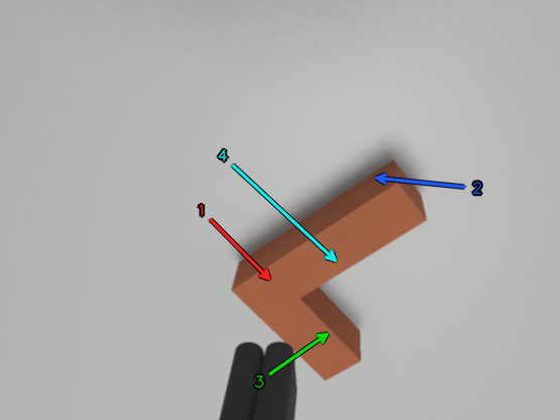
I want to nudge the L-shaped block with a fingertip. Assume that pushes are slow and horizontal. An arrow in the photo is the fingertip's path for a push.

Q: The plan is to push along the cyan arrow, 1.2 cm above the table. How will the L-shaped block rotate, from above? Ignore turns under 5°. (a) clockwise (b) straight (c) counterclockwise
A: a
